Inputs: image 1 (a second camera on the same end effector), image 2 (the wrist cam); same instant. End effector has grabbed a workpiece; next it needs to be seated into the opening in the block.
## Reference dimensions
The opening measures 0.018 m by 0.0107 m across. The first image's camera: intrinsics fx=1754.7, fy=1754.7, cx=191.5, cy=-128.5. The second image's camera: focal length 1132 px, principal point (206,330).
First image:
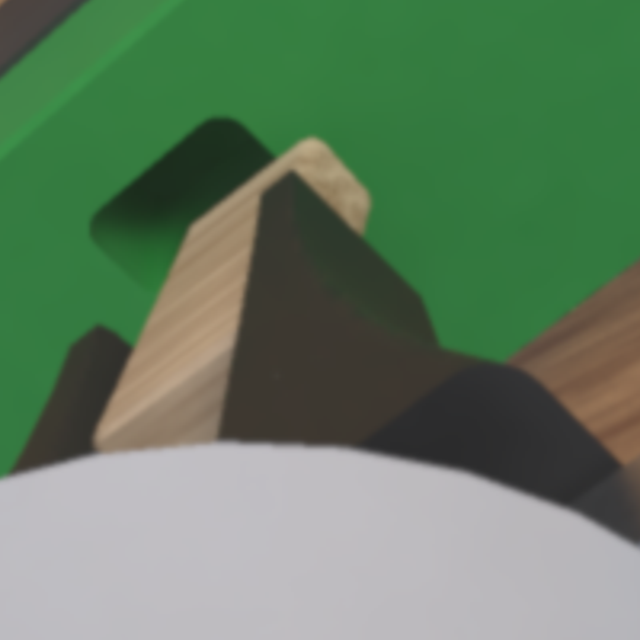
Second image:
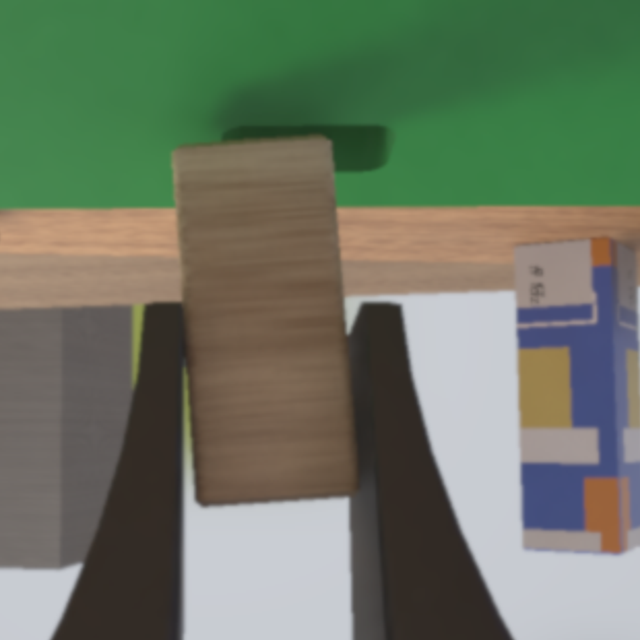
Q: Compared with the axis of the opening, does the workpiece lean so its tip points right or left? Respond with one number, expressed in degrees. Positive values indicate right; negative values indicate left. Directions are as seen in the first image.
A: 10
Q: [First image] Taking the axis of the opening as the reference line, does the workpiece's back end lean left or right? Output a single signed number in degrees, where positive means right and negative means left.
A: -10
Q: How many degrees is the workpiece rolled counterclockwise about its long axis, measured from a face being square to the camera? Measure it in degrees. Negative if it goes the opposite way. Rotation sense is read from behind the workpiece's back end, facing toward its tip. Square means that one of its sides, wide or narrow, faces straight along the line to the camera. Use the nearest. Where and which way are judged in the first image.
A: -30
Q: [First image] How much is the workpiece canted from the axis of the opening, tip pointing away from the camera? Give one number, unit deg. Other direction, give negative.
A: 5
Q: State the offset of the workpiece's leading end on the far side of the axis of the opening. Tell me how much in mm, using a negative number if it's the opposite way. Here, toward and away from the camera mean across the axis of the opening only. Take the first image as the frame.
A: -0.5
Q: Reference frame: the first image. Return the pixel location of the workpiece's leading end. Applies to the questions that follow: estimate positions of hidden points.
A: (279,216)
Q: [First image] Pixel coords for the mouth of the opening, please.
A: (189,206)
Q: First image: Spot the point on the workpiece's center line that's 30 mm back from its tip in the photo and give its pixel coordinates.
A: (216,392)
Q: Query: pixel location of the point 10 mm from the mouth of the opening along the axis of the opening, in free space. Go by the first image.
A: (186,266)
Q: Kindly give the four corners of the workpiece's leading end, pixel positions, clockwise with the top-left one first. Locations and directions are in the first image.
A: (192,232), (314,139), (368,200), (245,291)
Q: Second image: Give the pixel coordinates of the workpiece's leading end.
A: (250,150)
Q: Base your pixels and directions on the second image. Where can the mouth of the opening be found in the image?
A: (306,149)
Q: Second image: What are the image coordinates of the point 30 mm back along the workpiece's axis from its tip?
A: (272,450)
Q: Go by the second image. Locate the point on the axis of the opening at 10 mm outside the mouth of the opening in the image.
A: (309,238)
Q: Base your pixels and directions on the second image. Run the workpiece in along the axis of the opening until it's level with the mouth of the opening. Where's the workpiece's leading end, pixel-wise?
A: (249,127)
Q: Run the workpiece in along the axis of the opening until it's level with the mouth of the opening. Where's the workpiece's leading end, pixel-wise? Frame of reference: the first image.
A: (278,202)
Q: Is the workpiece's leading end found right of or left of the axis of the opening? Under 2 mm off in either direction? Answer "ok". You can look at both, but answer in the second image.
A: left
